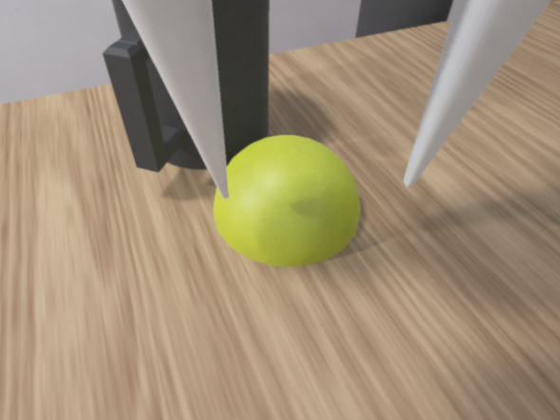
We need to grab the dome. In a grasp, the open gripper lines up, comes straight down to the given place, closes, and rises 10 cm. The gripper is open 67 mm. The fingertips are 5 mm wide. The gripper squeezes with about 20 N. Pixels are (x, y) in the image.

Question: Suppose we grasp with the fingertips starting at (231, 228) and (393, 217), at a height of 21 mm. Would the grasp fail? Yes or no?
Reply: Yes
